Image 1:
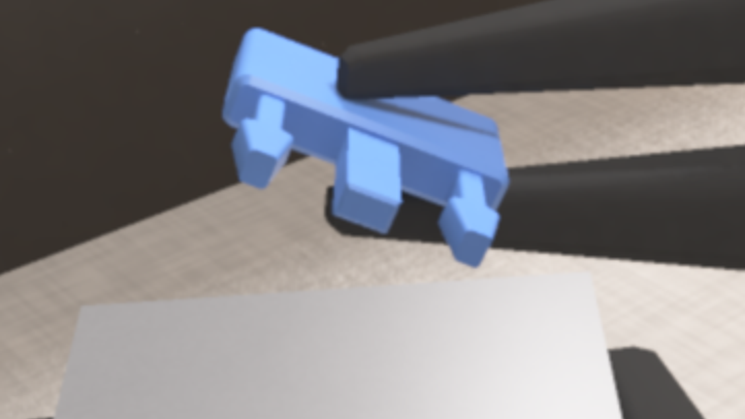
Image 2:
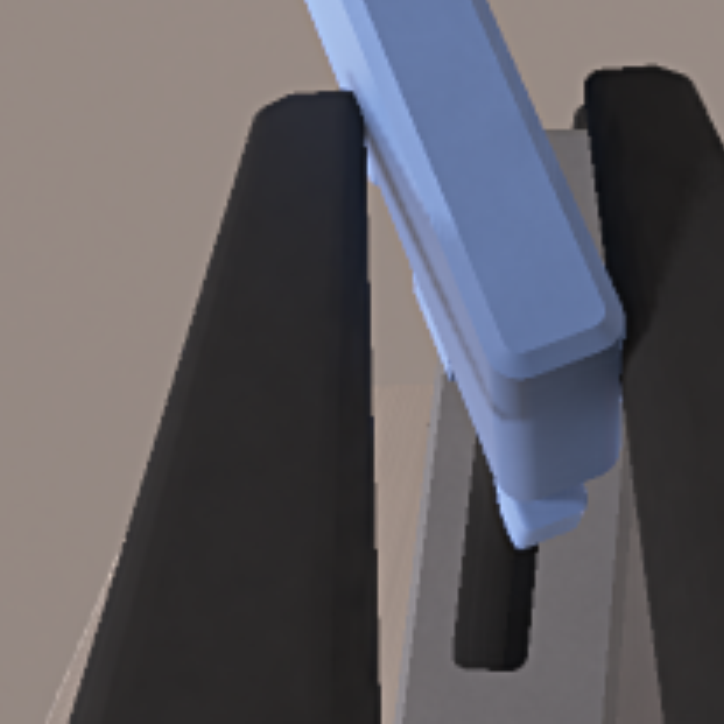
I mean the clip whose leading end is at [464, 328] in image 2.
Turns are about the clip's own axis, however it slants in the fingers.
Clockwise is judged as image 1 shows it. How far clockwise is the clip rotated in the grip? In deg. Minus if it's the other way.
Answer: +17

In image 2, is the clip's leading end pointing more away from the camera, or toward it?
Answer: Away

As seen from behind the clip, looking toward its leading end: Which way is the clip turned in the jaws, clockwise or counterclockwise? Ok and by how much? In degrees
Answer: 17° counterclockwise

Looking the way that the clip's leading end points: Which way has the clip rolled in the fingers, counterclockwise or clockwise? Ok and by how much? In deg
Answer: 17° counterclockwise

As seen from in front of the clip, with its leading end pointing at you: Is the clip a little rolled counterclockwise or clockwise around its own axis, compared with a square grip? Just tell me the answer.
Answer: Clockwise
